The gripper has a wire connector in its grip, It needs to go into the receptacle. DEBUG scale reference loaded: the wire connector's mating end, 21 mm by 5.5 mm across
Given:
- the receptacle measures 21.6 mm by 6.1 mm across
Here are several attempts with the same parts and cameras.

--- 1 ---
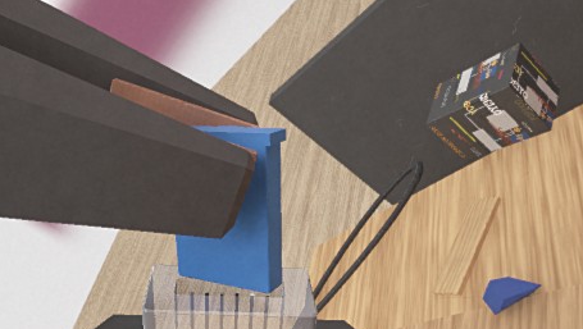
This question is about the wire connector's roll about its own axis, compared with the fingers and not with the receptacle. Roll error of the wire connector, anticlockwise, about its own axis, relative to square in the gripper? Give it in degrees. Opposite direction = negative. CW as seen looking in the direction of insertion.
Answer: -27
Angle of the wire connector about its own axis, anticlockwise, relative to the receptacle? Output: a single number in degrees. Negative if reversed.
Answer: -31
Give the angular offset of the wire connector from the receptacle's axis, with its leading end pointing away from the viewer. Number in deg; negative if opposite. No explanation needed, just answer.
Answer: -9

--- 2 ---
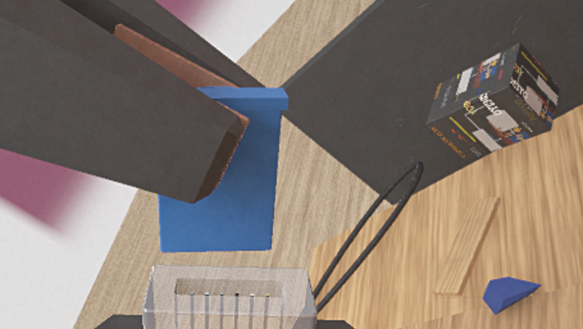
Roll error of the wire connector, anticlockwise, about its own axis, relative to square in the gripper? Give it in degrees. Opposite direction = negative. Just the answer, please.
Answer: 19
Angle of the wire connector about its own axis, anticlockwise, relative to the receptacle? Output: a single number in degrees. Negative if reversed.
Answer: 5
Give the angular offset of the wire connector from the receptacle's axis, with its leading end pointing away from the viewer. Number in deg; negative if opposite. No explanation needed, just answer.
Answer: 2

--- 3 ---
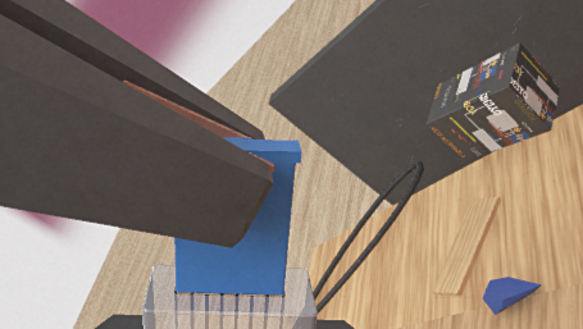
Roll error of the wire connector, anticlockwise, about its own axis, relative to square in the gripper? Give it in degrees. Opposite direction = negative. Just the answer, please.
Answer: 0
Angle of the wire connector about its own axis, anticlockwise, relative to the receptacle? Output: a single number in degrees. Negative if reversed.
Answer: 0
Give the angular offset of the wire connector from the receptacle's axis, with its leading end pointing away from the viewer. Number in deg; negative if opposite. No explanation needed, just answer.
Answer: 0

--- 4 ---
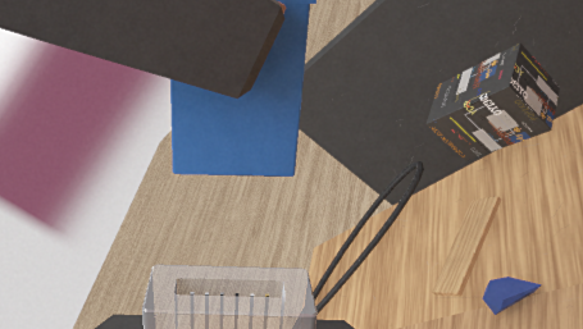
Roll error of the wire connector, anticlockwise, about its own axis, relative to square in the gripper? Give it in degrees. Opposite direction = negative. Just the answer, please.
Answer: 0
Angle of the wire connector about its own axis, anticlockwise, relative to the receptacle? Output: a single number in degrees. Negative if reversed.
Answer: 0
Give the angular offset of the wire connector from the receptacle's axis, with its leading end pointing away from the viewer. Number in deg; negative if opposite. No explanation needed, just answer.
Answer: 0

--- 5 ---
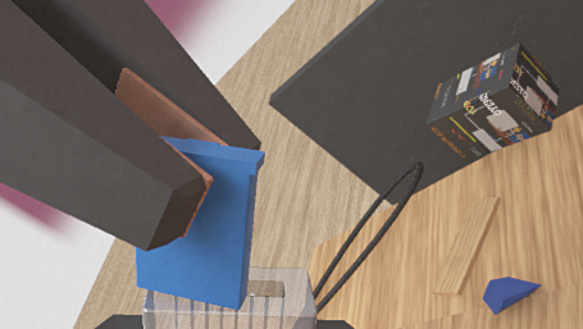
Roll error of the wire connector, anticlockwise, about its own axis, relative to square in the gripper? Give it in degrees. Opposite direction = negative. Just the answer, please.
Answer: 14
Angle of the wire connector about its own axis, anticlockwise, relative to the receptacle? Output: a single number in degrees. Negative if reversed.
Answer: -16
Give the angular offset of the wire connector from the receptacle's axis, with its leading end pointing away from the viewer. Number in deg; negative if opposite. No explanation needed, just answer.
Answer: 1
